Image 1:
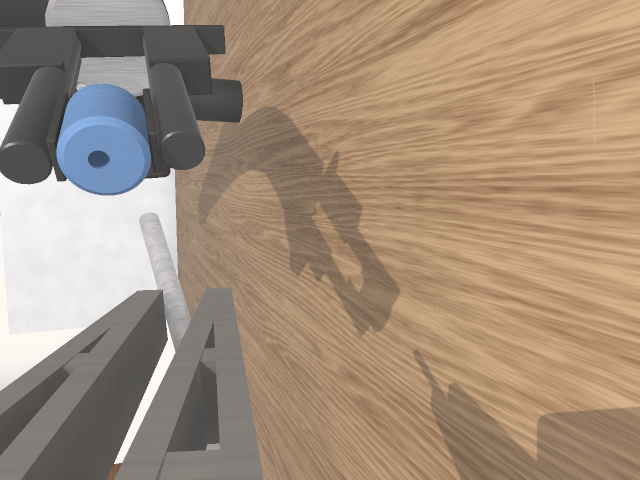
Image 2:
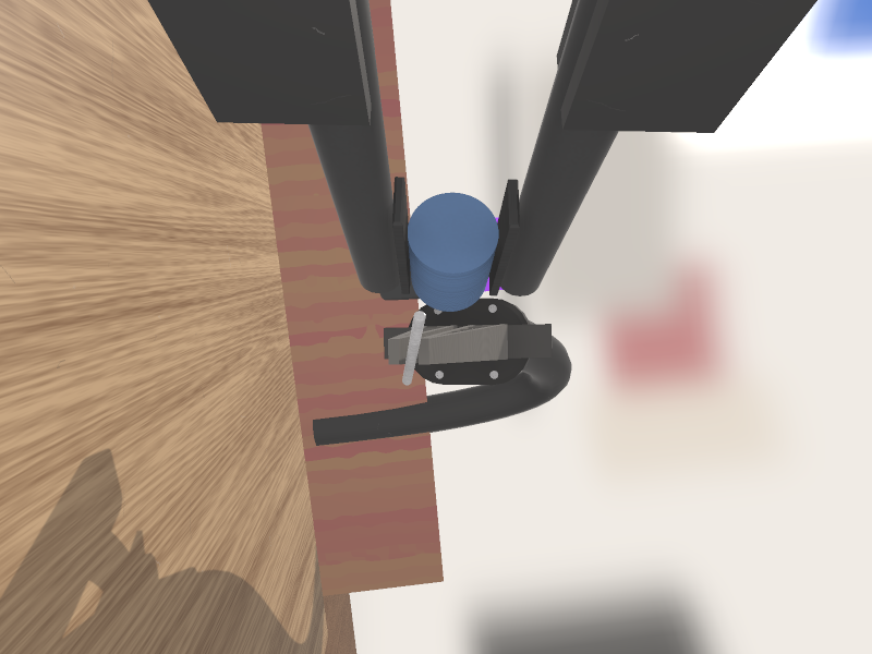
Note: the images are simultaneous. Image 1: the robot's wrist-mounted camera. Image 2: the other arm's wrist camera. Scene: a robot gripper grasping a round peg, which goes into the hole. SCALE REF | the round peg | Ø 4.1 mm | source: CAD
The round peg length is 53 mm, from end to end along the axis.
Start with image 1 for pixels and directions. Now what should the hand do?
Swing the round peg's back end 8.7 degrees left and 11.2 degrees closer to the camera, pivoting on its tip. Move the round peg 10 mm left. Then push it straight in.
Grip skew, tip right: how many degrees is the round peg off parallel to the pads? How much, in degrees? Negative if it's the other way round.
-20.5
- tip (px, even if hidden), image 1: [148, 218]
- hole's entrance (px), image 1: [99, 159]
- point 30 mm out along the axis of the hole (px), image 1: [94, 224]
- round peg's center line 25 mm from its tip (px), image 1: [176, 310]
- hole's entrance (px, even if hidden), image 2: [453, 277]
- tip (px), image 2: [419, 315]
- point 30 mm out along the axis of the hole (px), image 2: [449, 313]
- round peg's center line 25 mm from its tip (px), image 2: [413, 350]
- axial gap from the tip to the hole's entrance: 28 mm
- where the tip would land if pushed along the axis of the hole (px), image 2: [418, 281]
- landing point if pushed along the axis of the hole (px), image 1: [143, 161]
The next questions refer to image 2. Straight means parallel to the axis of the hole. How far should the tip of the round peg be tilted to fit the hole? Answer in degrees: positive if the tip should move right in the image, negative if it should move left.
-6.8°
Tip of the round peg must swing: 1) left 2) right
1
